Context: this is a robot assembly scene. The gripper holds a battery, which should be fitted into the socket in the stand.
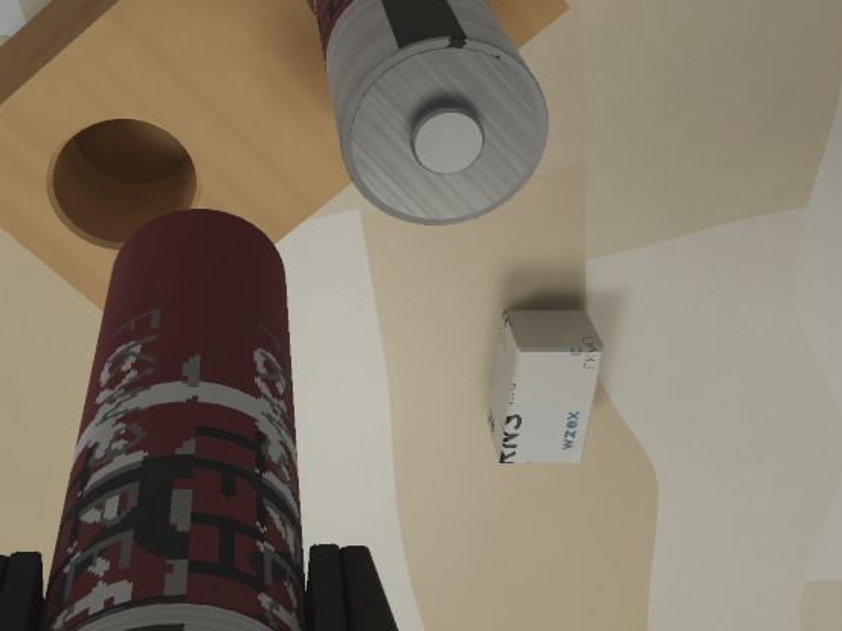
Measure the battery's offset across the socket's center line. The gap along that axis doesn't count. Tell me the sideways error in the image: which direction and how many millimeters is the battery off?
Right, 10.2 mm
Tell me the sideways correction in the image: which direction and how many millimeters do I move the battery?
Left, 10.2 mm
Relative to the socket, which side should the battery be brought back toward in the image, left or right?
Left
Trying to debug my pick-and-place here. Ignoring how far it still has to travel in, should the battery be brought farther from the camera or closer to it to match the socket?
Farther
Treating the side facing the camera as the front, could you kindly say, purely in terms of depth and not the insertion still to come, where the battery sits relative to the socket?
In front of it
